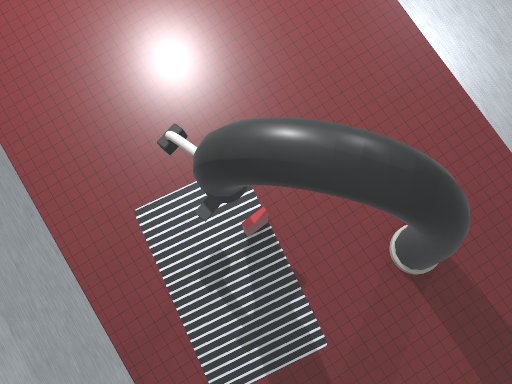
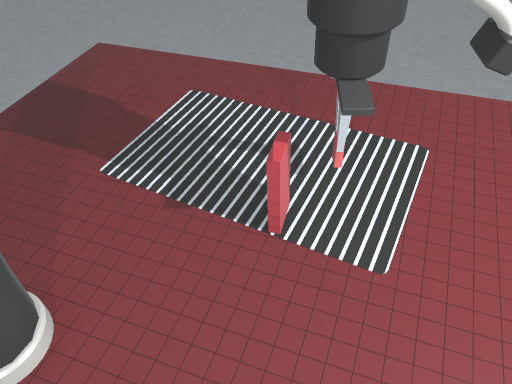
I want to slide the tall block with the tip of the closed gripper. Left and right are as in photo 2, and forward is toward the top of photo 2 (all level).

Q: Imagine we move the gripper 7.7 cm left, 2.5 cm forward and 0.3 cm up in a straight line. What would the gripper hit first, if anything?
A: The tall block
